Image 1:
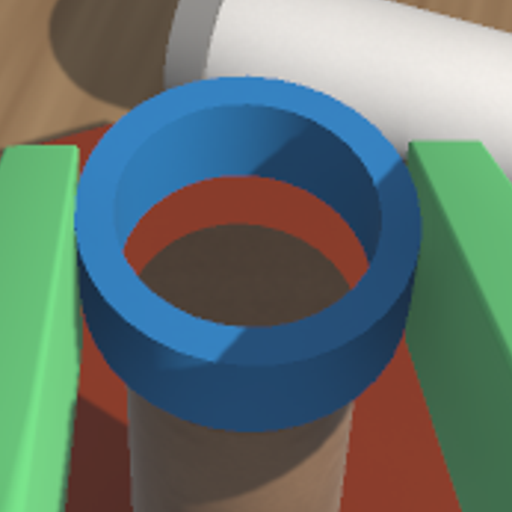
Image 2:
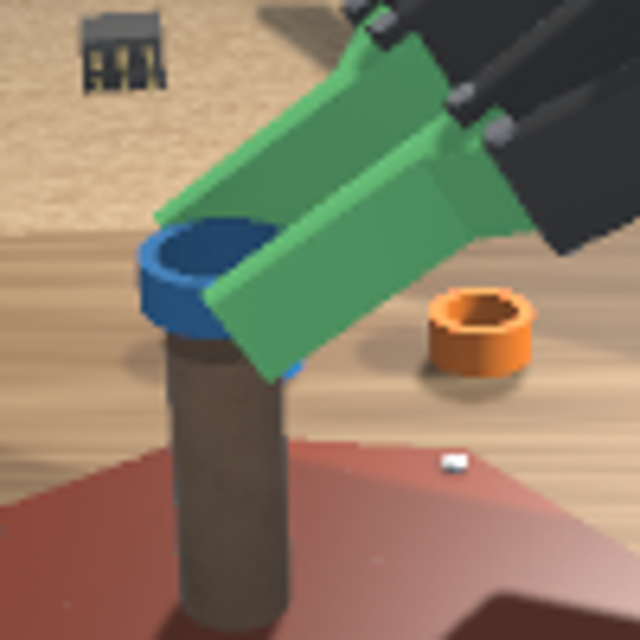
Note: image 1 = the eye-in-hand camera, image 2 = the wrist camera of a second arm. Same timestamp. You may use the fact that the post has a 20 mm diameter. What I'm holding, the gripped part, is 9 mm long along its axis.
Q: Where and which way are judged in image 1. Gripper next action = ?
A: It's lined up and straight, so slide it straight on.
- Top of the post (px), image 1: [242, 323]
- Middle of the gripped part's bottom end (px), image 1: [244, 278]
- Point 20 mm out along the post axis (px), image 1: [248, 176]
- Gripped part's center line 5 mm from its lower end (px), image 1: [245, 242]
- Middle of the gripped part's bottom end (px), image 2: [220, 303]
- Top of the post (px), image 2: [223, 336]
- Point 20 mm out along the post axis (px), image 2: [218, 227]
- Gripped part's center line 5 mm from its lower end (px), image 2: [219, 275]
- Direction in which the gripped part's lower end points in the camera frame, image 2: [0.04, 0.87, 0.50]
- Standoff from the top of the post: 6.3 mm
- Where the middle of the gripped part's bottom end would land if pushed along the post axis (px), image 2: [222, 336]
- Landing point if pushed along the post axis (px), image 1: [242, 321]

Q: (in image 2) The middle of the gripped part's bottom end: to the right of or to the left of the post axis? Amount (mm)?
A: Left, 0.2 mm

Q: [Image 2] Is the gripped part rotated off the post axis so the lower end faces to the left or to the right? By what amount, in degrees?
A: 0°
